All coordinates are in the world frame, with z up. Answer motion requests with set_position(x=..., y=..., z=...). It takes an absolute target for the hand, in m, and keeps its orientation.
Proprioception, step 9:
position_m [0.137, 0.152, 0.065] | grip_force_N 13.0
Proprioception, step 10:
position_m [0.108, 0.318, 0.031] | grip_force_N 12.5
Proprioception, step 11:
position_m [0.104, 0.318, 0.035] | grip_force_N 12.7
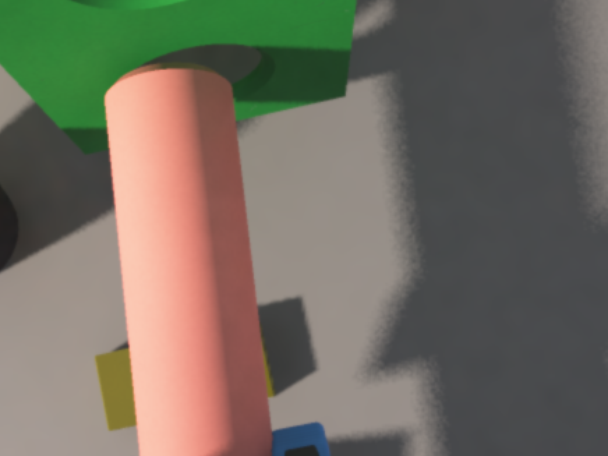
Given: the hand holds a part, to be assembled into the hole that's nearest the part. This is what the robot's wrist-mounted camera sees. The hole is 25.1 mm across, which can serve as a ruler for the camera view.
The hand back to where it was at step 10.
set_position(x=0.108, y=0.318, z=0.031)
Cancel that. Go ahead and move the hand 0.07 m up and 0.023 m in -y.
set_position(x=0.104, y=0.295, z=0.105)
